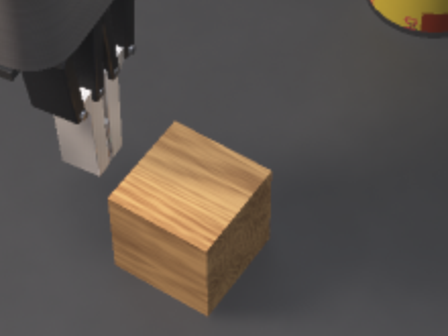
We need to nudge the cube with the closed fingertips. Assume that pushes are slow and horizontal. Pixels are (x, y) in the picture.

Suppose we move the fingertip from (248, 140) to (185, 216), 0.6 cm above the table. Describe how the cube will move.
It slides, and turns counterclockwise by about 15° (seen from above).
